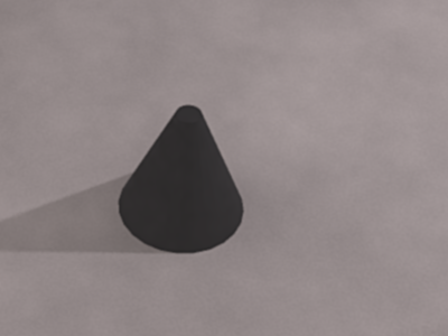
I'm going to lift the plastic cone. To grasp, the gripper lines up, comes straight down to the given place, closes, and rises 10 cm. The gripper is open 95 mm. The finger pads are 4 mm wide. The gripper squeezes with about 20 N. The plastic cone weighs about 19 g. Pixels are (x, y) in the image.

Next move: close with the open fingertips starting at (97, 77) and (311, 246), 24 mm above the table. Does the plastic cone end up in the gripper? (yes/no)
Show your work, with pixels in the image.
Way in: clear.
The fingers overlap it by 17 mm from their tips.
Width at the pads: 20 mm
Once gripped, the pads press on it about 25° from head-on.
Weight: about 19 g
Center of mass: (183, 179), 2 mm horizontally from the middle of where it's gripped
The pads can hold that.
Answer: yes
